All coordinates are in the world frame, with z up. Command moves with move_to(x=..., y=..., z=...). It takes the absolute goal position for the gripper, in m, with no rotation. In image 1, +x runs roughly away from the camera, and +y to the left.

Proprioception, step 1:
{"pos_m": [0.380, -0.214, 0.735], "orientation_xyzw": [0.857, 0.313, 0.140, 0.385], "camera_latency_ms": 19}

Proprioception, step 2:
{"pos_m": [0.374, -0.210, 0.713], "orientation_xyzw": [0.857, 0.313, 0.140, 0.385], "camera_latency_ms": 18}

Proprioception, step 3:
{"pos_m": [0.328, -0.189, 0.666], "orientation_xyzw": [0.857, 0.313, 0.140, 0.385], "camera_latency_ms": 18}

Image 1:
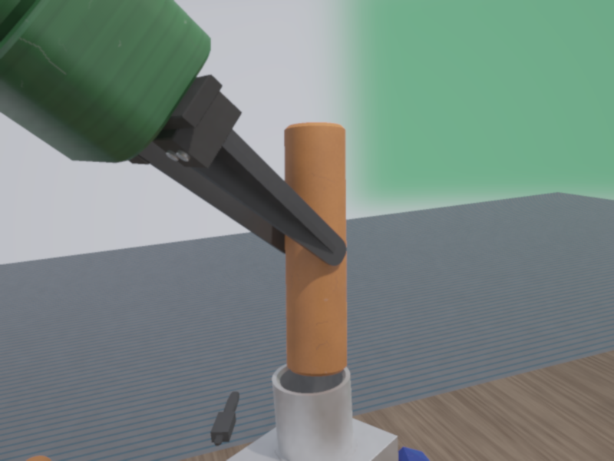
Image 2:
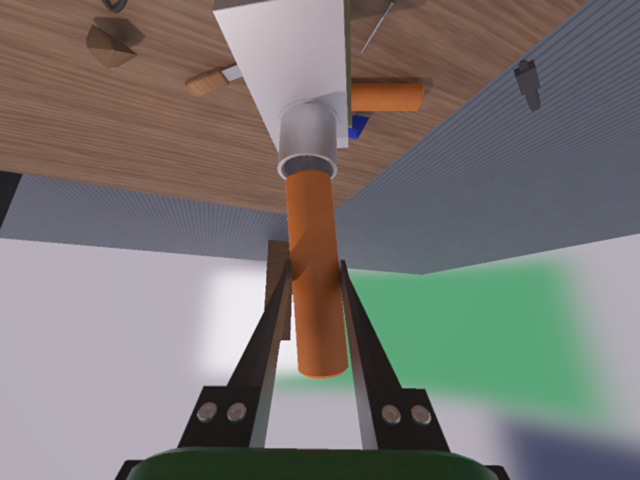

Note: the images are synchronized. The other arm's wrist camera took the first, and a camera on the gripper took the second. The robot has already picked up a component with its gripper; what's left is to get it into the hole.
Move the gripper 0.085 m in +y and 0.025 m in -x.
move_to(x=0.303, y=-0.104, z=0.666)

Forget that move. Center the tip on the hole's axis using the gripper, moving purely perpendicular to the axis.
move_to(x=0.325, y=-0.186, z=0.666)
